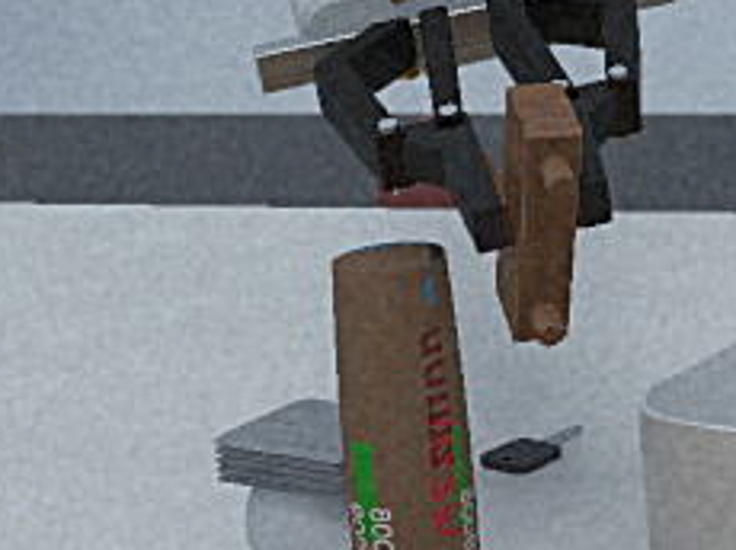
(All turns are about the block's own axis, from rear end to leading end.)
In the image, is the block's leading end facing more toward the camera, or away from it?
Toward
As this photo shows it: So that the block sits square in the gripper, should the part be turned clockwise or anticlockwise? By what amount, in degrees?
Anticlockwise, 10°
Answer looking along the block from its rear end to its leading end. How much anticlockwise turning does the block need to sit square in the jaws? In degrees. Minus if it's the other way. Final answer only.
-10
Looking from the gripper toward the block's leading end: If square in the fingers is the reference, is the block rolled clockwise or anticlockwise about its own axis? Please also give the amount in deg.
Anticlockwise, 10°
